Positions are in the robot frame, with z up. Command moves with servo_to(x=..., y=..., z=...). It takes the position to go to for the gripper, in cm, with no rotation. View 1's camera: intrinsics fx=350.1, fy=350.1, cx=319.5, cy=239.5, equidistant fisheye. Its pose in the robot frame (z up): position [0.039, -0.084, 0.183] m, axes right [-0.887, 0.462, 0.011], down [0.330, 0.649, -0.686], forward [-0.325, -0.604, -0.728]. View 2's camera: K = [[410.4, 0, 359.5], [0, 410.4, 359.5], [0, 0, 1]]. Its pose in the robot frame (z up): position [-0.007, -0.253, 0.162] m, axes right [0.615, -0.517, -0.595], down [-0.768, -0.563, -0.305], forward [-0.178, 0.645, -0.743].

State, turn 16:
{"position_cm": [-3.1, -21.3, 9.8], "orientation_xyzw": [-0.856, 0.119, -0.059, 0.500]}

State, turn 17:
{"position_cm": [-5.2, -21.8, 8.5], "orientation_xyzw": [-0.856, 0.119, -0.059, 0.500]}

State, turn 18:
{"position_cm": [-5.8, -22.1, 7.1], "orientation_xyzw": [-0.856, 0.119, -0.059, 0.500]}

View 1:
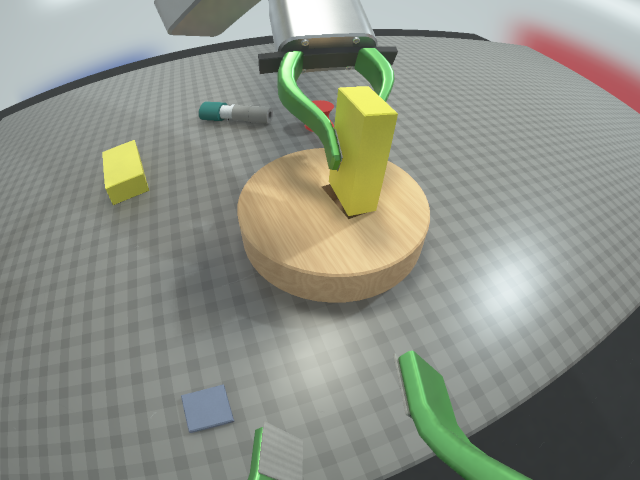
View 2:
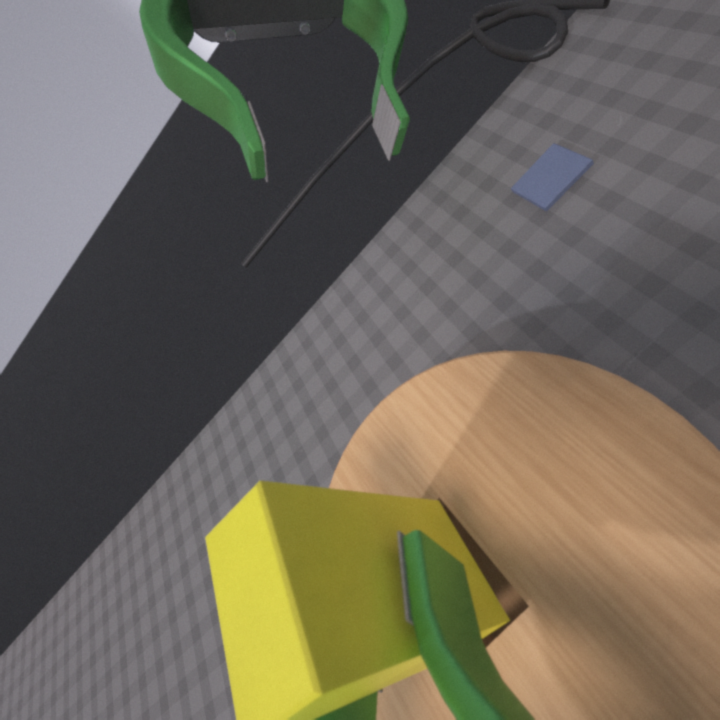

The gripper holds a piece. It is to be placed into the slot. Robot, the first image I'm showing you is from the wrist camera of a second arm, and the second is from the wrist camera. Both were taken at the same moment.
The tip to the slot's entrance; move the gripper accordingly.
servo_to(x=-5.6, y=-22.2, z=7.0)
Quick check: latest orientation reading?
[-0.856, 0.119, -0.059, 0.500]
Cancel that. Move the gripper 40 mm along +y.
servo_to(x=-5.8, y=-18.1, z=7.1)
